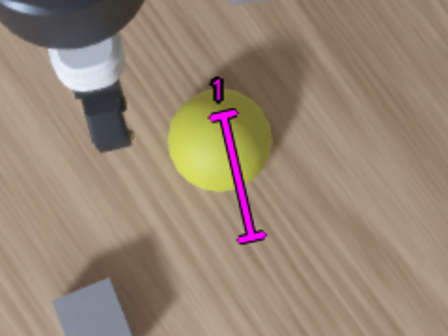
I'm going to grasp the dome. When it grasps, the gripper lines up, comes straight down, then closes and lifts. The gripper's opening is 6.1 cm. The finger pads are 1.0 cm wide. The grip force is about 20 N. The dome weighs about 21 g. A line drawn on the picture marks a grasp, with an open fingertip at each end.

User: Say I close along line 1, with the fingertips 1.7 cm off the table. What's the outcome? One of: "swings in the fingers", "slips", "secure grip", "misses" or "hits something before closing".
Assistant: hits something before closing
